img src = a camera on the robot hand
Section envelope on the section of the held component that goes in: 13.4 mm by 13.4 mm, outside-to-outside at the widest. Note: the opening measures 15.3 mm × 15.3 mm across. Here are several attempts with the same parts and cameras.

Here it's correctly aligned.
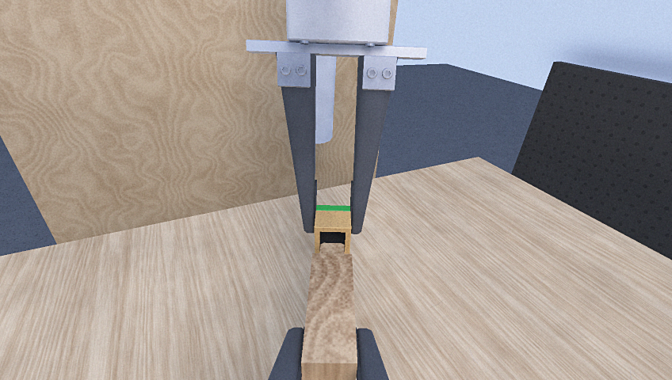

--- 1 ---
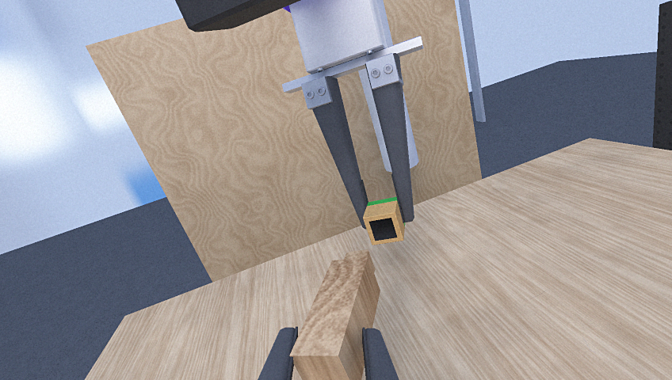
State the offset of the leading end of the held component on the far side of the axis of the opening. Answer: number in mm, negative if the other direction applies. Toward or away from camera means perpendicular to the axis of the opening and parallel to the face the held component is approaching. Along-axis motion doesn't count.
+4
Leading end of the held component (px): [362, 257]

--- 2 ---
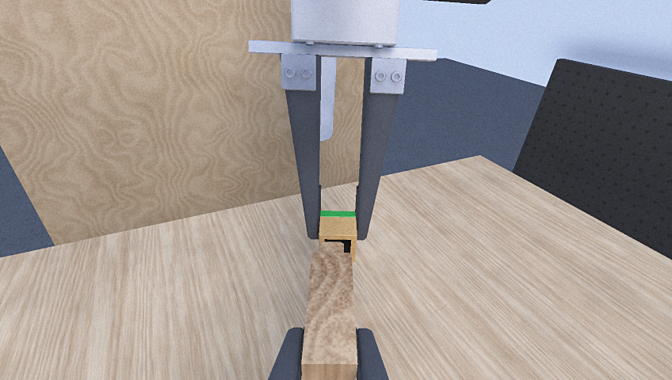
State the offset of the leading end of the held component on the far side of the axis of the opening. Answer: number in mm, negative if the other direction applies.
-1
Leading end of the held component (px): [331, 248]

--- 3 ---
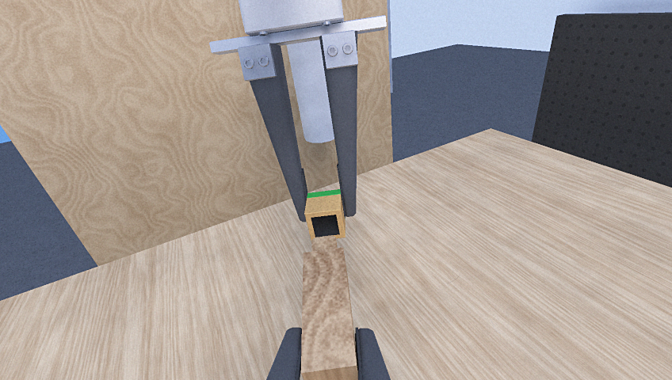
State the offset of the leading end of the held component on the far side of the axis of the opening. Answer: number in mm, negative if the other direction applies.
+2
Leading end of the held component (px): [325, 242]

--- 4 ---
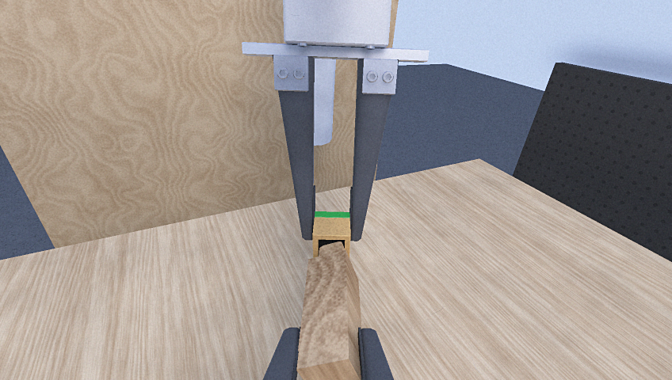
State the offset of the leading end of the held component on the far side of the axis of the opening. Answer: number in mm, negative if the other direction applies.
0
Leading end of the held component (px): [334, 249]

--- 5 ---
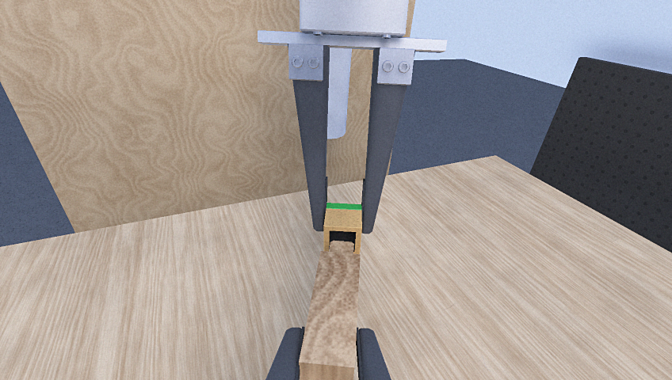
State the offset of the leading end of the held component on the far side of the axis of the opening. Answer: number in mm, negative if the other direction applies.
+3
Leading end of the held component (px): [342, 247]

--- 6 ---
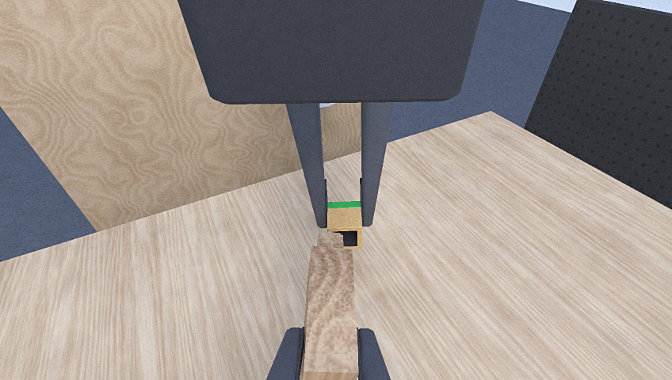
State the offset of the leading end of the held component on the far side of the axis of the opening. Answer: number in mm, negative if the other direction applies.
-17
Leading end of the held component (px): [329, 237]

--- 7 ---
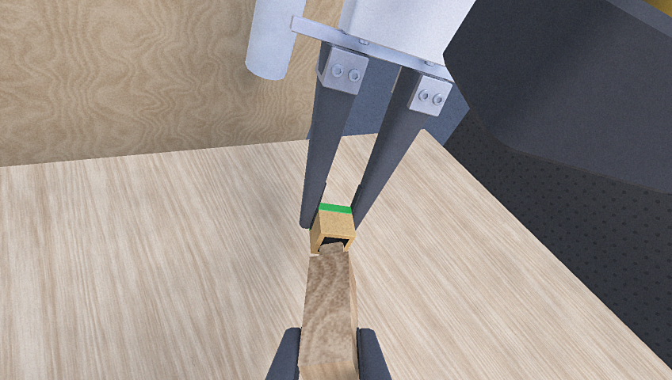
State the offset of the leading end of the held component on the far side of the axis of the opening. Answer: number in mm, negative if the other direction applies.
-2
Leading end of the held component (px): [333, 249]
